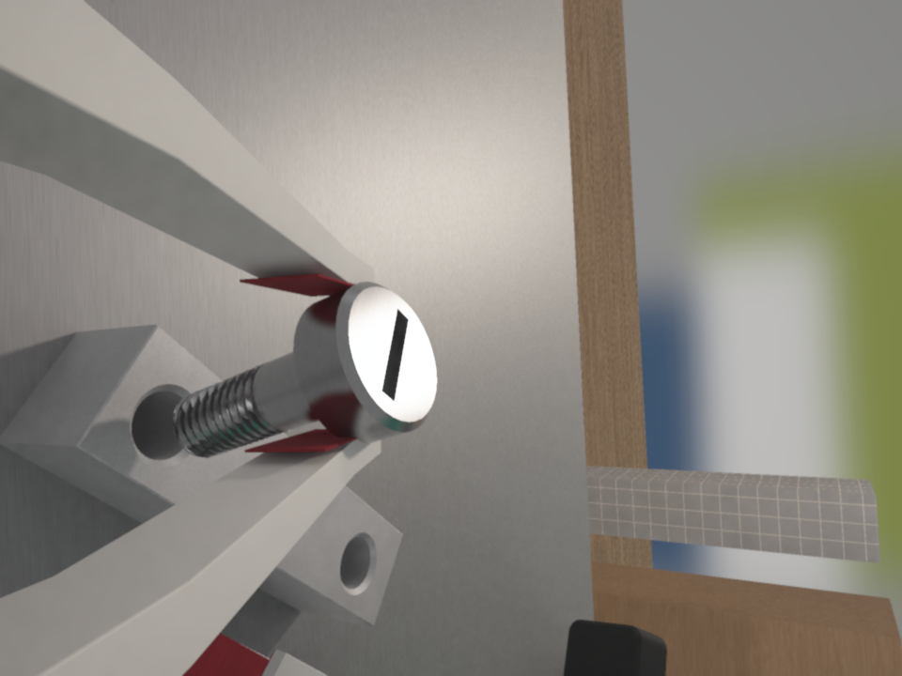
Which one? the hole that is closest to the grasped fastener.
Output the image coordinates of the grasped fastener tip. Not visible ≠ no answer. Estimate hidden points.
[200, 425]
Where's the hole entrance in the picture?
[167, 425]
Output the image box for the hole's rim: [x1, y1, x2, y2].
[135, 390, 196, 460]
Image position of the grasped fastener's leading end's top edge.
[197, 395]
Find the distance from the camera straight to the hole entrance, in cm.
21.3 cm
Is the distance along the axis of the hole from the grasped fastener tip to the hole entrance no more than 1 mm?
no
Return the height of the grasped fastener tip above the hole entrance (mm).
13.0 mm
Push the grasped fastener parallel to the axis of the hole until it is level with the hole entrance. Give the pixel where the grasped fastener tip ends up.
[171, 424]
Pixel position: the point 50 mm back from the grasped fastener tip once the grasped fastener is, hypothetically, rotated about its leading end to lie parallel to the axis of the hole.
[333, 428]
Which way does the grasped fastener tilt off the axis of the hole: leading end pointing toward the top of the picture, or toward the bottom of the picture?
down
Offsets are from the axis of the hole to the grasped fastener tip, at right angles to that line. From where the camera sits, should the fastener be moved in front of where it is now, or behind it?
in front
